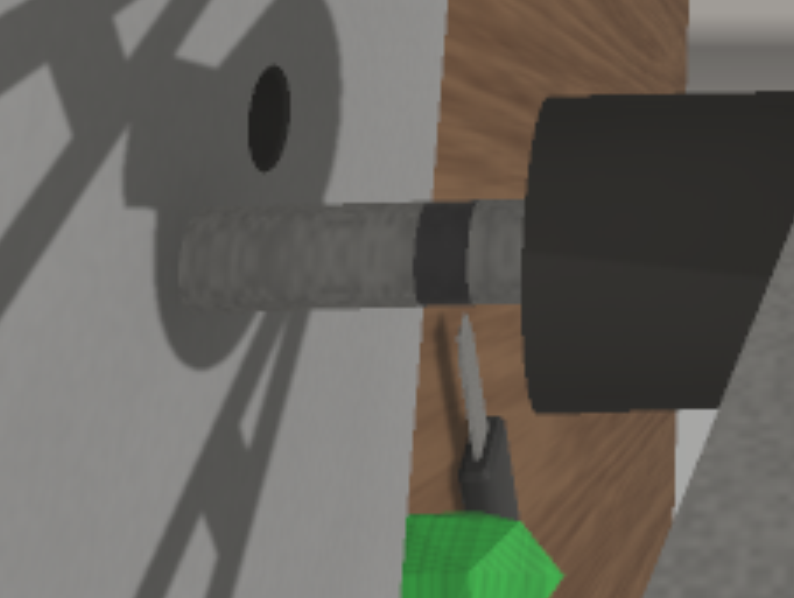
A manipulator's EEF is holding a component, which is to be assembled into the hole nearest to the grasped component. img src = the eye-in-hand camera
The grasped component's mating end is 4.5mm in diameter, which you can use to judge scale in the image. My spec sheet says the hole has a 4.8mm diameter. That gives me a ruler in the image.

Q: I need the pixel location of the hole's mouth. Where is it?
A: [269, 118]
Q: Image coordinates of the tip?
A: [198, 259]
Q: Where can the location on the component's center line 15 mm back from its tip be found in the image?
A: [538, 250]
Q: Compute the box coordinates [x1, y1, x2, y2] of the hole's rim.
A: [250, 70, 288, 166]
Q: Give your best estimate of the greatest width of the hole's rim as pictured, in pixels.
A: 97
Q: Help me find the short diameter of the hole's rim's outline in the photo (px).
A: 37
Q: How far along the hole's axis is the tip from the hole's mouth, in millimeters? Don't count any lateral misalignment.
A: 0.3 mm
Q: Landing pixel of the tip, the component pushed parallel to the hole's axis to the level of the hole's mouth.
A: [191, 259]
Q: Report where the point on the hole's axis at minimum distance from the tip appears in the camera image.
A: [275, 118]
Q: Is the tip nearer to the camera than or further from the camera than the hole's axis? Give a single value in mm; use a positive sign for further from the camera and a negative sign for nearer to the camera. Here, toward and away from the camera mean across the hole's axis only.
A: -7.1
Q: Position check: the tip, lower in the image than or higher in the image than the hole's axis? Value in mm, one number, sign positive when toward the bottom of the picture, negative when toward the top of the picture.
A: 6.5
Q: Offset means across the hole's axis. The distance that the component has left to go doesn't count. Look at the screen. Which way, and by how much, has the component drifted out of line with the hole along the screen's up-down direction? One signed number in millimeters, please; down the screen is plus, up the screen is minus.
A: +6.5 mm
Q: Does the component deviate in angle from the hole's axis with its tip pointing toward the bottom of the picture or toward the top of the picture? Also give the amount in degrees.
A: 1 degree down
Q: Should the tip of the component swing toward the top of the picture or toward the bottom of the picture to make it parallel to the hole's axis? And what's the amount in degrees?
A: 1 degree up
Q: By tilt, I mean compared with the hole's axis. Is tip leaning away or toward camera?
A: toward
